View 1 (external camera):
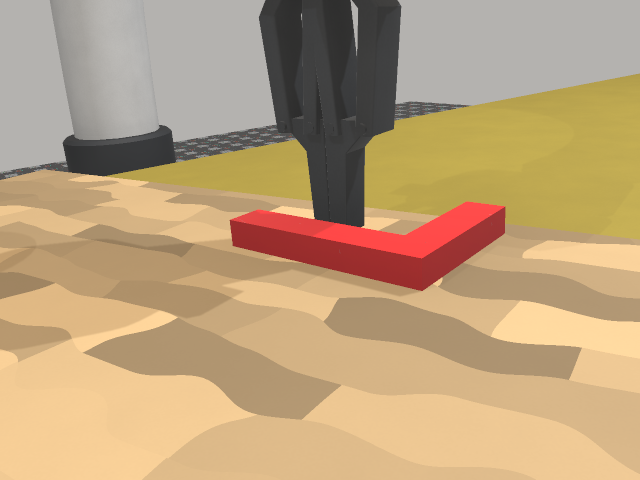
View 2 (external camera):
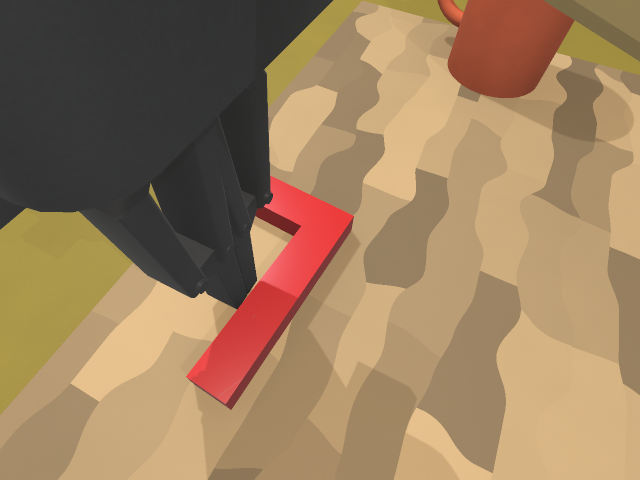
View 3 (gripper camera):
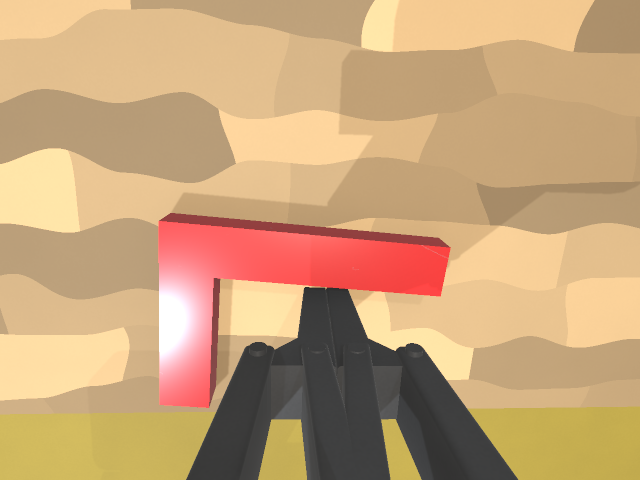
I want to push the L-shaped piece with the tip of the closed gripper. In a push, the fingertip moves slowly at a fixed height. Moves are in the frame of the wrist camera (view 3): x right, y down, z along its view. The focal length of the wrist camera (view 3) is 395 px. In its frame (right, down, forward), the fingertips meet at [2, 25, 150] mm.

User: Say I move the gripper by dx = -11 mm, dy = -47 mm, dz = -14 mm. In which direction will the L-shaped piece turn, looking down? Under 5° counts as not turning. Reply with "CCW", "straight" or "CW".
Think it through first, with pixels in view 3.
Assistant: The push goes from [325, 307] to [292, 177].
In view 3, it goes mostly up.
The center of mass is at [263, 283].
The push's line passes right of the center of mass.
Pushing up, right of the center of mass, turns it counterclockwise.
Answer: CCW
